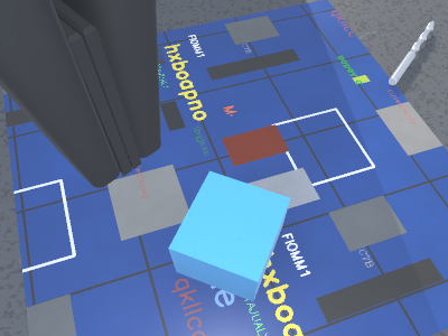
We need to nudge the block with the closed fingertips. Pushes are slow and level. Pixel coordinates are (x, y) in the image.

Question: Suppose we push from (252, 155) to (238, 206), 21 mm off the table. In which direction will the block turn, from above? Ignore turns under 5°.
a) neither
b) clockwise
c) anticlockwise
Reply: a

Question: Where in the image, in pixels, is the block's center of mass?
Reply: (231, 236)
